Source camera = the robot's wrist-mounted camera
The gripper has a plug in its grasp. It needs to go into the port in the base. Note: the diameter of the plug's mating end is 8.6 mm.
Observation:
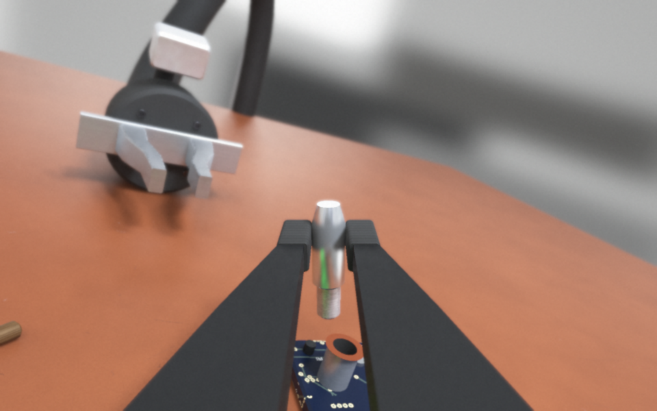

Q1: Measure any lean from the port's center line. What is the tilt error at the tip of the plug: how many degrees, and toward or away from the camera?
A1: 4.0° away from the camera

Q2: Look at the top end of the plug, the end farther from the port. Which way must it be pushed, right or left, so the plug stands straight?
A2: Right

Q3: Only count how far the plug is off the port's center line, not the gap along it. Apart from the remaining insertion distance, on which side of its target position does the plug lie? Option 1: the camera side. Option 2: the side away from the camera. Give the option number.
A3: 2

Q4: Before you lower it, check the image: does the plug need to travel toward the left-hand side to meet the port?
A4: No

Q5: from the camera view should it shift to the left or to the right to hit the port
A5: to the right
